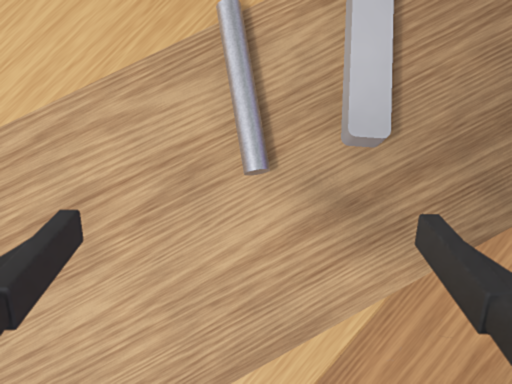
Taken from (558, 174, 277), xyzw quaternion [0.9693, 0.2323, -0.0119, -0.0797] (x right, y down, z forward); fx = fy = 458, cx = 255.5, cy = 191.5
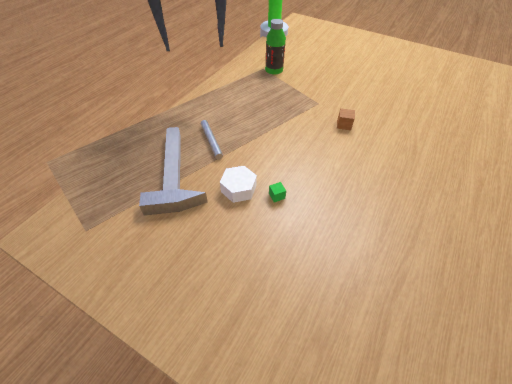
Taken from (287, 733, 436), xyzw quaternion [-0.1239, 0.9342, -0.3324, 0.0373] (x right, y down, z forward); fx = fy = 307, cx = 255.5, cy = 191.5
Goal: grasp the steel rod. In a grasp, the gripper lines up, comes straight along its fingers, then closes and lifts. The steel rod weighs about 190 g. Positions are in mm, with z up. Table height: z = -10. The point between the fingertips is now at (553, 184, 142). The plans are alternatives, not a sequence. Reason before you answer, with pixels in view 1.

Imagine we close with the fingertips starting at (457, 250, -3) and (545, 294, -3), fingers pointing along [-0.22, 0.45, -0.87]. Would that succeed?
Open fingertips: (163, 86) and (316, 88)
Their height above the table: 7 mm
Way in: clear.
The fingers overlap it by 13 mm from their tips.
Width at the pads: 17 mm
Once gripped, the pads press on it about 10° from head-on.
Weight: about 190 g
Center of mass: (242, 86)
The pads can hold that.
Answer: Yes.

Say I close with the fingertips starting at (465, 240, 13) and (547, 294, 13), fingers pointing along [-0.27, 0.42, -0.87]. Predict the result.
Open fingertips: (162, 97) and (323, 80)
Their height above the table: 23 mm
Way in: clear.
Between the pads: nothing. They close 5 mm short of it.
Answer: The fingers miss it, and close on air.

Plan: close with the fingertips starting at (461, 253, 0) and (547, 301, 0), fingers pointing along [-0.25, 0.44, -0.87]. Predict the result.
Open fingertips: (170, 84) and (324, 78)
Their height above the table: 10 mm
Way in: clear.
The fingers overlap it by 10 mm from their tips.
Width at the pads: 16 mm
Once gripped, the pads press on it about 10° from head-on.
Weight: about 190 g
Center of mass: (242, 86)
The pads can hold that.
Answer: It's held firmly, and lifts cleanly.

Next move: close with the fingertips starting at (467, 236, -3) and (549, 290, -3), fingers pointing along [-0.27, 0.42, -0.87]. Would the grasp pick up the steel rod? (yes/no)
Open fingertips: (166, 112) and (319, 96)
Their height above the table: 7 mm
Way in: clear.
The fingers overlap it by 13 mm from their tips.
Width at the pads: 16 mm
Once gripped, the pads press on it head-on.
Weight: about 190 g
Center of mass: (242, 86)
The pads can hold that.
Answer: yes

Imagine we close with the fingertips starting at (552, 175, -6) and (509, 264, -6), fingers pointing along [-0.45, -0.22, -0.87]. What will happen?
Open fingertips: (242, 259) and (246, 105)
Their height above the table: 4 mm
Way in: a finger hits the steel rod at (251, 99).
Answer: A finger hits the steel rod on the way in.
